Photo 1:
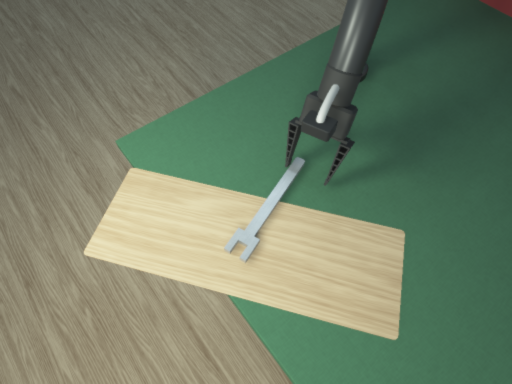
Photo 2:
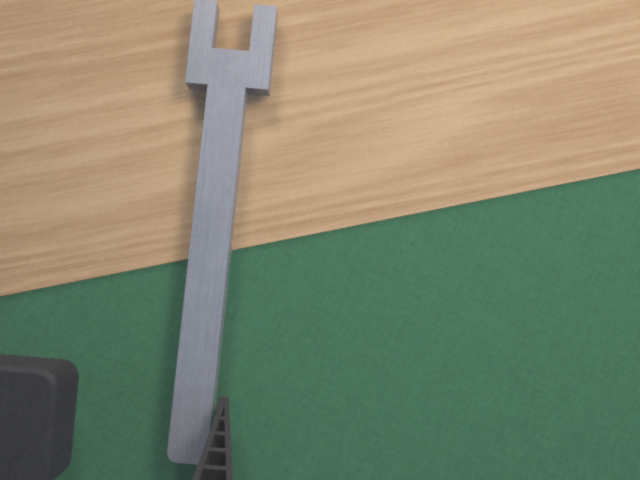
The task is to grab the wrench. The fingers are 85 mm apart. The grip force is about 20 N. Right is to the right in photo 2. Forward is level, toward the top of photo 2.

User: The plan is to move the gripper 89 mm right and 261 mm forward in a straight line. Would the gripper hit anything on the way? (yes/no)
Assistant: yes
